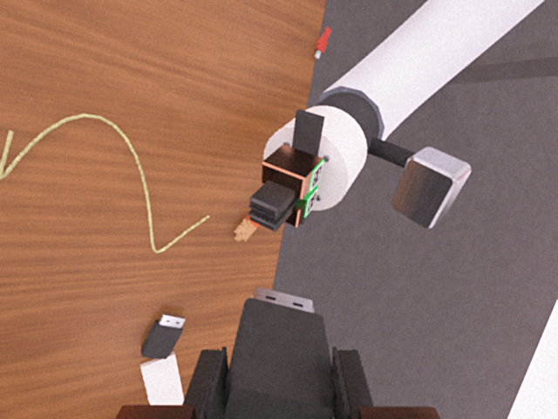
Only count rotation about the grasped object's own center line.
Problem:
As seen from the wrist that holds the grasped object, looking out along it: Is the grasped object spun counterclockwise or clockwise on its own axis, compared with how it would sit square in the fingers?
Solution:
clockwise
